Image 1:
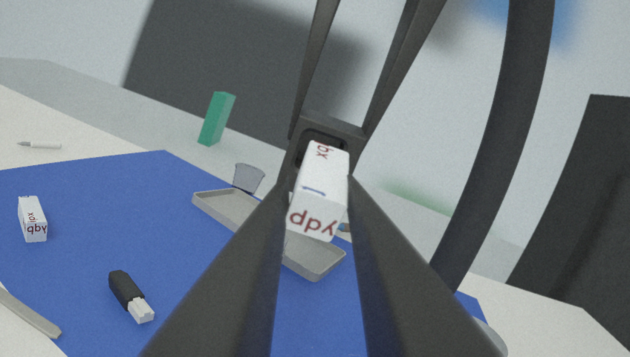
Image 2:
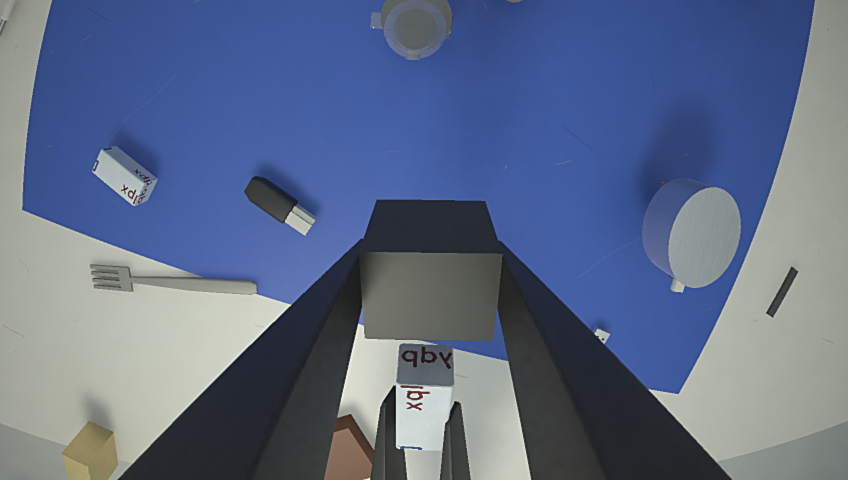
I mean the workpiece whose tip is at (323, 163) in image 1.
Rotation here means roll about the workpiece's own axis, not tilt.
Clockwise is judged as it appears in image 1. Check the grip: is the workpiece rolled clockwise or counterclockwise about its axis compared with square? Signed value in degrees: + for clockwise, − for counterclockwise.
19
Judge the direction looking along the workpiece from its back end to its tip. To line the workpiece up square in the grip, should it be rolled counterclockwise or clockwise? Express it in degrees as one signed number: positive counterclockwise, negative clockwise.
19
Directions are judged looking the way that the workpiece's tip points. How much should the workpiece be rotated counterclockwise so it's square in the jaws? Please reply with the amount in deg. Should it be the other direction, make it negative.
19
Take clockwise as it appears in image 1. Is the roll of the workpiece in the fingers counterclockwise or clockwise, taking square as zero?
Clockwise
